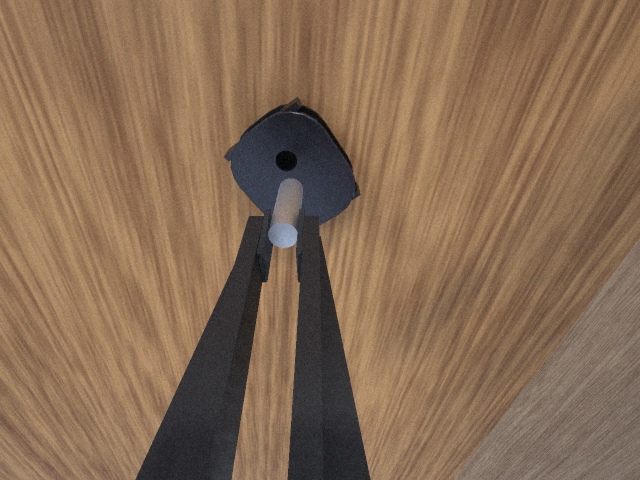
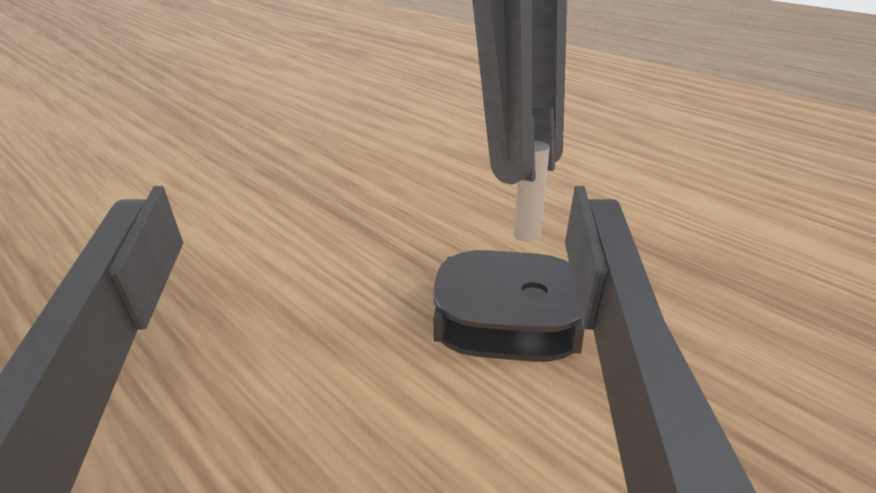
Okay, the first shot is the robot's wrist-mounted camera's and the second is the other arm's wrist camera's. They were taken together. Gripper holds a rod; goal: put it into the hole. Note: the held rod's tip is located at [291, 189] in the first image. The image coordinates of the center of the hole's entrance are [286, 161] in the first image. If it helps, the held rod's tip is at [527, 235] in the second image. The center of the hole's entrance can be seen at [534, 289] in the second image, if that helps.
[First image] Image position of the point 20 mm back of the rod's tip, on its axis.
[286, 215]
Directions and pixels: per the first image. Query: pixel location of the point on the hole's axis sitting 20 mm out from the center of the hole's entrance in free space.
[281, 180]
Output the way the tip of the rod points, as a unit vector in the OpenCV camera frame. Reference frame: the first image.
[0.01, -0.57, 0.82]
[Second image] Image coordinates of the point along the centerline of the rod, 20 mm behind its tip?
[531, 181]
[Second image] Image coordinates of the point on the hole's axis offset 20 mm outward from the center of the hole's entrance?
[538, 241]
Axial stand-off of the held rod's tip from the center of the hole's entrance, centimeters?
2.30 cm
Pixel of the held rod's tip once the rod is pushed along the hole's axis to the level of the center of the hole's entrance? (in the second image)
[522, 291]
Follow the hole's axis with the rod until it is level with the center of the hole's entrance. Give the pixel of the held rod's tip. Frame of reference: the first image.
[294, 166]
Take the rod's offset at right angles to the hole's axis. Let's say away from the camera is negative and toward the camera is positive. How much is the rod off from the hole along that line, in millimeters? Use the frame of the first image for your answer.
-1.7 mm
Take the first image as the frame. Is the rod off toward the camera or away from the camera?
away from the camera
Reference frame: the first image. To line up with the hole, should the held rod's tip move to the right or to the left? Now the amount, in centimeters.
0.42 cm left
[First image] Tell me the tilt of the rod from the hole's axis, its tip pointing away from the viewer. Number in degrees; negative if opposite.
0
